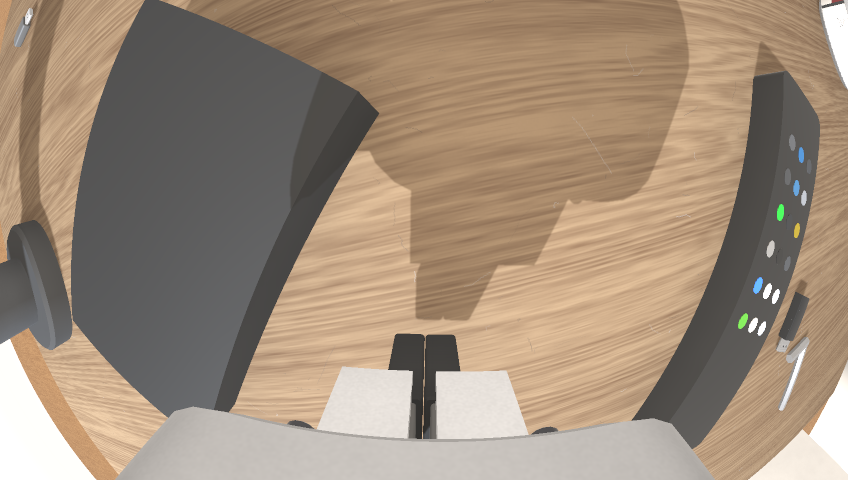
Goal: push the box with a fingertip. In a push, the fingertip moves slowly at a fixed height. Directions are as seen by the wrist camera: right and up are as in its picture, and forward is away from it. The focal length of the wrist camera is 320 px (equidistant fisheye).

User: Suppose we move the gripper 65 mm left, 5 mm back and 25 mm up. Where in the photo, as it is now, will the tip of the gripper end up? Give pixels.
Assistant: (215, 269)

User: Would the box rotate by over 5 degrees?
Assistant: No.

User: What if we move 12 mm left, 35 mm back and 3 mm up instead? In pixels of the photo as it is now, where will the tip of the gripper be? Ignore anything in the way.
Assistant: (365, 405)

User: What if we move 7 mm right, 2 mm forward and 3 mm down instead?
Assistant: (447, 363)

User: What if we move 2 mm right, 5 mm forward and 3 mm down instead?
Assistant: (432, 361)

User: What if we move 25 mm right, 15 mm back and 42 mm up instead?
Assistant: (526, 207)
